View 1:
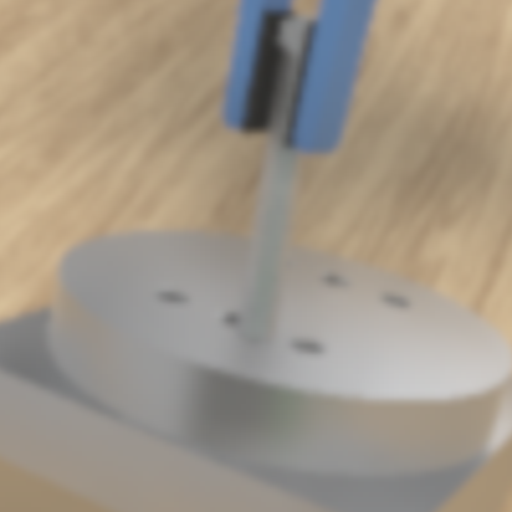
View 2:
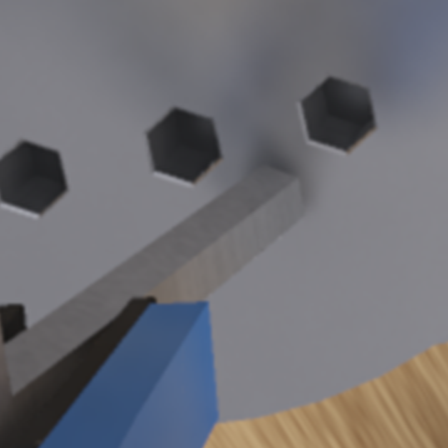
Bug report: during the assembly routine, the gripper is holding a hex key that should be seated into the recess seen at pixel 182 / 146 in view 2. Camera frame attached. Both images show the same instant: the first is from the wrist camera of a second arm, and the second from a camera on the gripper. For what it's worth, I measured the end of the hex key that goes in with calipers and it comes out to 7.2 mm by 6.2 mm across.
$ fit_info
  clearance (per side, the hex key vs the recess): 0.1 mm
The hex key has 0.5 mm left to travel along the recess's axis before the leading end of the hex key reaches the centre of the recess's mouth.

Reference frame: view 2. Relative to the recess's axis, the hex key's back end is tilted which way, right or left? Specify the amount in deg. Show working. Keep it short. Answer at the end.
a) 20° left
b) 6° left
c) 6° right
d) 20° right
Tip at (271, 200)
30 mm back along its center line: (134, 305)
If it were straight, that would be at (172, 330)
The difference has a component of 38.6 px left
At about 12.9 px/mm, that's 38.6 / 12.9 = 3.0 mm
Its back end leans asin(3.0 / 30) = 6° that way, so its tip points right
Answer: b
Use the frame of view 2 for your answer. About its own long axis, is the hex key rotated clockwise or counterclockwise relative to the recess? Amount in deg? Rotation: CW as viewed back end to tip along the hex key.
clockwise, 1°
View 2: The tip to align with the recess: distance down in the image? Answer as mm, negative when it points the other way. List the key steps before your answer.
Tip at (271, 200), recess at (182, 146)
Gap along the axis ≈ 0.5 mm
Pushed straight in, it lands at (273, 198)
Its miss has a component of 51.7 px down in the image
Scale that way ≈ 10.32 px/mm
Offset = 51.7 / 10.32 = 5.0 mm
Answer: -5.0
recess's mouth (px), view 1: (237, 319)
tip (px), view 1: (255, 336)
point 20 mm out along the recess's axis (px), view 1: (258, 220)
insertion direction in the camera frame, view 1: [-0.20, 0.92, 0.34]
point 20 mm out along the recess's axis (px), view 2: (108, 219)
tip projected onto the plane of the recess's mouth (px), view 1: (254, 339)
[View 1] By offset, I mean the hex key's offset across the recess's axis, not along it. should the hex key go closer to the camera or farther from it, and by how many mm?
farther from the camera, 9.1 mm
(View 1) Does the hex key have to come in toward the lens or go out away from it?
out
